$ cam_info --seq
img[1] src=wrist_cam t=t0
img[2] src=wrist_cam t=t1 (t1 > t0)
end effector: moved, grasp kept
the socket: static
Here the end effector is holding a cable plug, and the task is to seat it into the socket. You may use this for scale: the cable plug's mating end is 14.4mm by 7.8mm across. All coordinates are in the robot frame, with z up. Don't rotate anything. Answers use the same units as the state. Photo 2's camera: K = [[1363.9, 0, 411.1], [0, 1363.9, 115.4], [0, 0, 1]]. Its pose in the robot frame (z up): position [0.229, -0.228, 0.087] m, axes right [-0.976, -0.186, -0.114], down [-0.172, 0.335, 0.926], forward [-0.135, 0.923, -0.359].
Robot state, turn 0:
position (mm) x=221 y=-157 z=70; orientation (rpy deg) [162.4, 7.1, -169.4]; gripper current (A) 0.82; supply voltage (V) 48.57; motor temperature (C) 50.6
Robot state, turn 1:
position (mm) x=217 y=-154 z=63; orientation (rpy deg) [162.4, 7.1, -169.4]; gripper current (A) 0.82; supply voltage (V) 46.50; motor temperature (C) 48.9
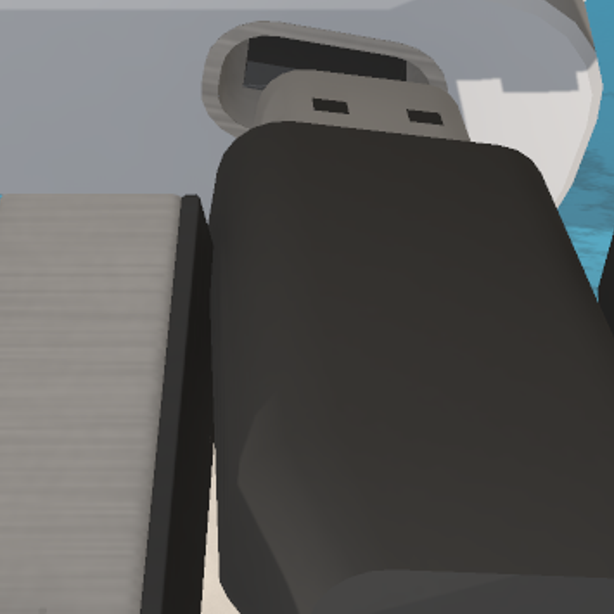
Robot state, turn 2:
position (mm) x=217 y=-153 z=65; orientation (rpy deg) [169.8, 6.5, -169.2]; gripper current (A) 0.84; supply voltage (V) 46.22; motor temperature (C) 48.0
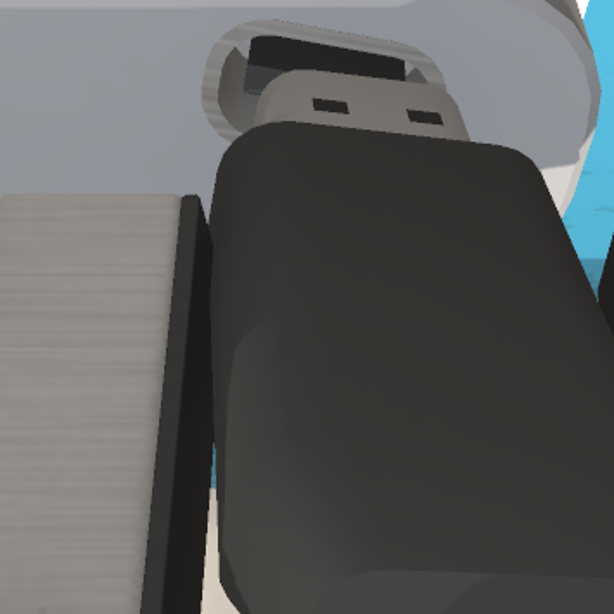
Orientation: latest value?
[169.8, 6.5, -169.2]
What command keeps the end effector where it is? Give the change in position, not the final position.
x=0 y=0 z=0
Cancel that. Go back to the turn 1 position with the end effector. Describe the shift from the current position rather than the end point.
x=0 y=-1 z=-2
